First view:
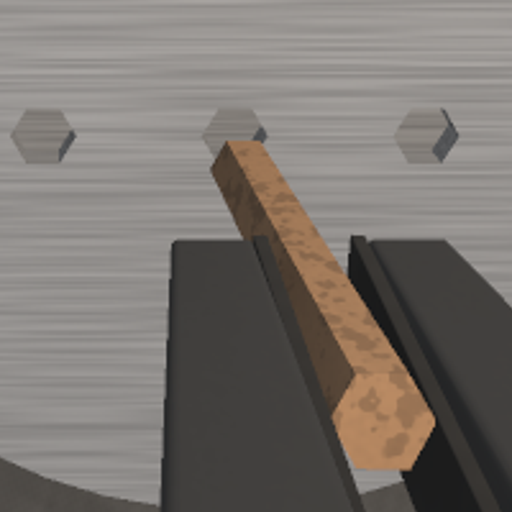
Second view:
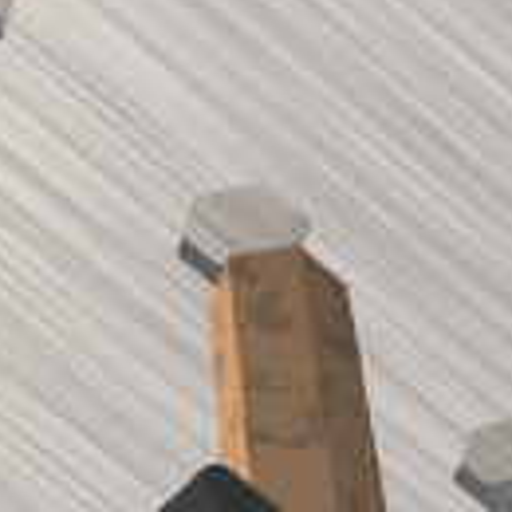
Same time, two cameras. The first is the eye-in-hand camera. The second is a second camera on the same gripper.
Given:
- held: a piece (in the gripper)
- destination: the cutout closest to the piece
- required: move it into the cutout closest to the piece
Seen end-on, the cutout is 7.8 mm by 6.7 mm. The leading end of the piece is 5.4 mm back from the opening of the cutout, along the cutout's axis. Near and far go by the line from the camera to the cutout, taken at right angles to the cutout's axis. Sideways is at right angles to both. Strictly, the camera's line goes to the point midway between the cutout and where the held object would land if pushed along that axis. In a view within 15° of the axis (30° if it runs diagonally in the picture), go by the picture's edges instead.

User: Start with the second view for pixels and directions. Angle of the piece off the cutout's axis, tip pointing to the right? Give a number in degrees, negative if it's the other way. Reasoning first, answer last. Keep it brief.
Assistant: Tip at (277, 295)
10 mm back along its center line: (296, 447)
If it were straight, that would be at (317, 432)
The difference has a component of 24.1 px to the left
At about 20.87 px/mm, that's 24.1 / 20.87 = 1.2 mm
Its back end leans asin(1.2 / 10) = 7° that way, so its tip points to the right
Answer: 7

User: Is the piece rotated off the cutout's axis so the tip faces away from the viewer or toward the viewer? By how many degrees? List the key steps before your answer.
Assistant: Tip at (277, 295)
10 mm back along its center line: (296, 447)
If it were straight, that would be at (317, 432)
The difference has a component of 12.7 px away from the viewer
At about 17.01 px/mm, that's 12.7 / 17.01 = 0.7 mm
Its back end leans asin(0.7 / 10) = 4° that way, so its tip points toward the viewer
Answer: Toward, 4°

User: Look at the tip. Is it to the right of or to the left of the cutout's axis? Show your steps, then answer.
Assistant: Tip at (277, 295), cutout at (243, 238)
Gap along the axis ≈ 5.4 mm
Pushed straight in, it lands at (258, 232)
Its miss has a component of 16.1 px to the right
Scale that way ≈ 18.06 px/mm
Offset = 16.1 / 18.06 = 0.9 mm
Answer: Right

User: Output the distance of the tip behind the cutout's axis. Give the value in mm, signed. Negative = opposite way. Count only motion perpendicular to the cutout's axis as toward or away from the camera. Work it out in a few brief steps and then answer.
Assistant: The second view: tip at (277, 295), cutout at (243, 238)
The first view: tip at (243, 169), cutout at (234, 136)
Let g be the gap along the axis, d the offset away from the second view's camera, and s the offset to the right in the second view
s ≈ 0.9 mm
In the second view it looks 3.1 mm out along the axis: 0.61 g + 0.79 d = 3.1
In the first view it looks 3.4 mm out along the axis: 0.52 g - 0.7 d + 0.49 s = 3.4
Solving: g = 5.4 mm, d = -0.2 mm
Answer: -0.2
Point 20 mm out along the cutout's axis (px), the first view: (283, 247)
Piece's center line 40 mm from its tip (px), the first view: (382, 420)
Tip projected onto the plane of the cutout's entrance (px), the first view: (232, 143)

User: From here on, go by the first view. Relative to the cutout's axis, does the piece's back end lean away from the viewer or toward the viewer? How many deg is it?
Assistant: Toward, 7°

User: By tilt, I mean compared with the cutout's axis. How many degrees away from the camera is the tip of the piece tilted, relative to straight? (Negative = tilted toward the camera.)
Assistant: 7°
